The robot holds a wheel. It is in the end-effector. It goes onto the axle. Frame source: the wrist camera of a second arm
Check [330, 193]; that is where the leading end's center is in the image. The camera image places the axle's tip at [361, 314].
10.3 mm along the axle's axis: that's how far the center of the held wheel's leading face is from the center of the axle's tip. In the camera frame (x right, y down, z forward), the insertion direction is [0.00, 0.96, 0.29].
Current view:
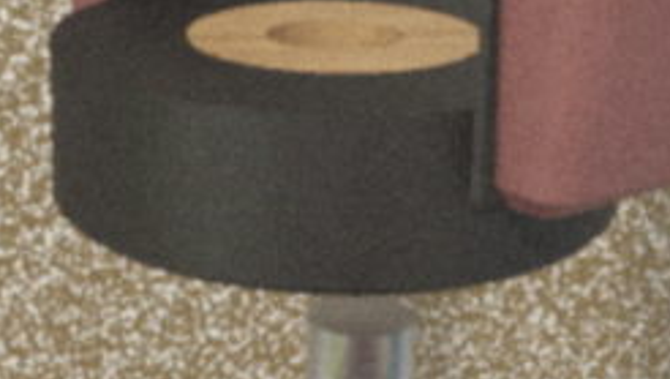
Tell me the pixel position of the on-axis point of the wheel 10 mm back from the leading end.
[333, 68]
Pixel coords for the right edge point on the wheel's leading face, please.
[613, 202]
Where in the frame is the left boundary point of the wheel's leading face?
[56, 184]
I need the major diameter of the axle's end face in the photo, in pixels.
111 px
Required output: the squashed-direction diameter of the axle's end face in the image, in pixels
43 px
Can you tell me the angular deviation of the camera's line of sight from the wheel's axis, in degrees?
71 degrees
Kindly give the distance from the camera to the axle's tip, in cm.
13.8 cm
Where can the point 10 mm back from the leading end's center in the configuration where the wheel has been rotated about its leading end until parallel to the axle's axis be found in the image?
[333, 68]
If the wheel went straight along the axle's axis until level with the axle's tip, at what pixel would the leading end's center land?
[327, 316]
